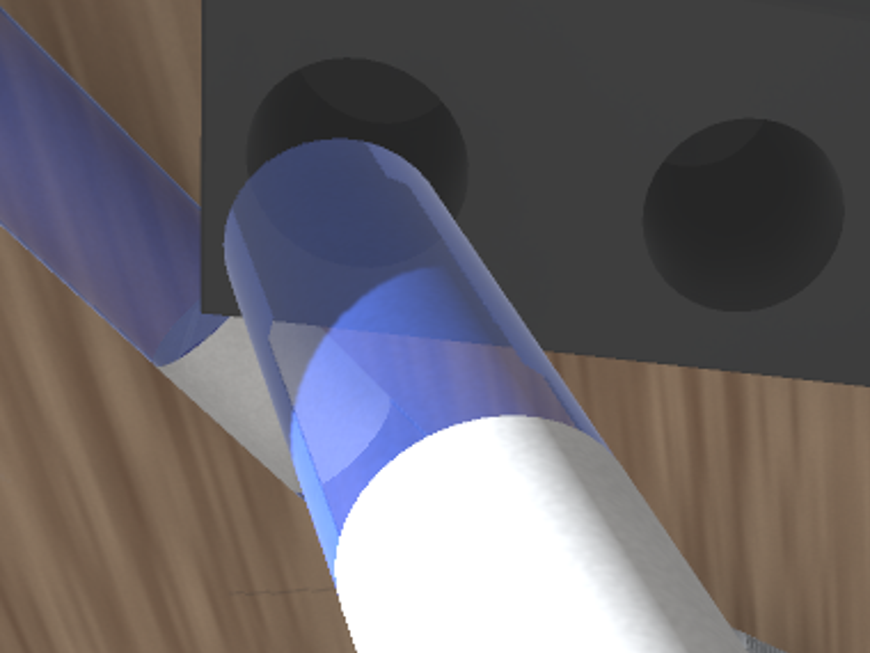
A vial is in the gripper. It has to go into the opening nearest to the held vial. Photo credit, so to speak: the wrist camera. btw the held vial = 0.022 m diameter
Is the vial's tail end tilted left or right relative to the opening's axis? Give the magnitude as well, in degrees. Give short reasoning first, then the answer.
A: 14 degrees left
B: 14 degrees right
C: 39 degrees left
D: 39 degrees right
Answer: Leading end at [337, 243]
50 mm back along its center line: [464, 496]
If it were straight, that would be at [290, 519]
The difference has a component of 167.4 px right
At about 13.86 px/mm, that's 167.4 / 13.86 = 12.1 mm
Its tail end leans asin(12.1 / 50) = 14° that way, so its leading end points left
Answer: B
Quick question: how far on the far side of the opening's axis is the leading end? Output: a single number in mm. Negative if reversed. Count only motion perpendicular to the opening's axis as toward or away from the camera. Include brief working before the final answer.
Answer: Leading end at [337, 243], opening at [359, 166]
Gap along the axis ≈ 30.4 mm
Pushed straight in, it lands at [355, 138]
Its miss has a component of 27.1 px closer to the camera
Scale that way ≈ 8.19 px/mm
Offset = 27.1 / 8.19 = 3.3 mm
Answer: -3.3
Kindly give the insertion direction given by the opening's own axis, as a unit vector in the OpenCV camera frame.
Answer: [-0.14, -0.57, 0.81]
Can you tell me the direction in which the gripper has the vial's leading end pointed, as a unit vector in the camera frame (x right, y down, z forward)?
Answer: [-0.39, -0.53, 0.75]
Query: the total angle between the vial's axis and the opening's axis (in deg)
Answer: 15
